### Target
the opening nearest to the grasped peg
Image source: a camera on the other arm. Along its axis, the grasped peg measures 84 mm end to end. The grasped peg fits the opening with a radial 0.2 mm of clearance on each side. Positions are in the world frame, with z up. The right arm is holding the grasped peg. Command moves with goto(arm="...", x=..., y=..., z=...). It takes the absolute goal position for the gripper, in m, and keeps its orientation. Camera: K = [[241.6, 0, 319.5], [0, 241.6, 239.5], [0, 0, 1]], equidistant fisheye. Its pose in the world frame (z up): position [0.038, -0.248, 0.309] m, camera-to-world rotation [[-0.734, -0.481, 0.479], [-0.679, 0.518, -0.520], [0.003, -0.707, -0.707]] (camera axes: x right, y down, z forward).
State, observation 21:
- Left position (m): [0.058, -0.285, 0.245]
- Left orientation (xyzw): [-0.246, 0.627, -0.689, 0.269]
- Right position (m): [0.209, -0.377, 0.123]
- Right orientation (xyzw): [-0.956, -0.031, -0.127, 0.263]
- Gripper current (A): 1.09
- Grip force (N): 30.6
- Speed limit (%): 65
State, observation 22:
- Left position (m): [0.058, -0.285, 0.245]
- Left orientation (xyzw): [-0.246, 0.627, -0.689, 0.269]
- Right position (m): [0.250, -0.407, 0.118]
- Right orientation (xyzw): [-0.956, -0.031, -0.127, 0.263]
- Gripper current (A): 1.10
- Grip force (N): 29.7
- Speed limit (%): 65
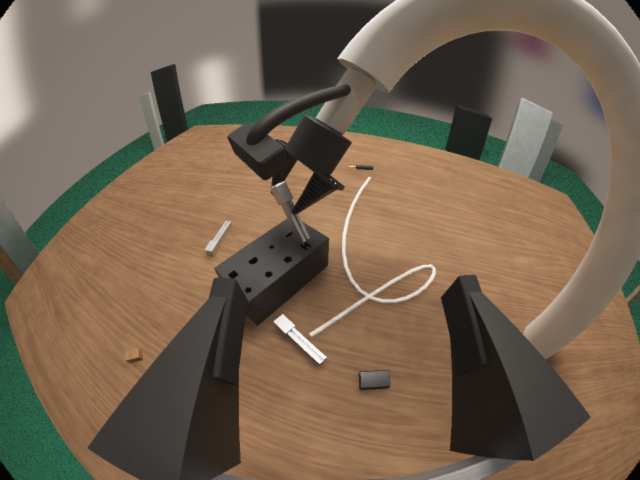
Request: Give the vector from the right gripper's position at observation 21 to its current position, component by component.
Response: [0.041, -0.030, -0.005]
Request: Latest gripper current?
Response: 1.10 A
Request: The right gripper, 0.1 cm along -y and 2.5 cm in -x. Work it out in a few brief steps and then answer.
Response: Now at [0.250, -0.407, 0.118]
Move by [-0.025, -0.001, 0.000]
x: 0.250 - 0.025 = 0.225
y: -0.407 - 0.001 = -0.408
z: 0.118 + 0.000 = 0.118
Final answer: goto(arm="right", x=0.225, y=-0.408, z=0.118)
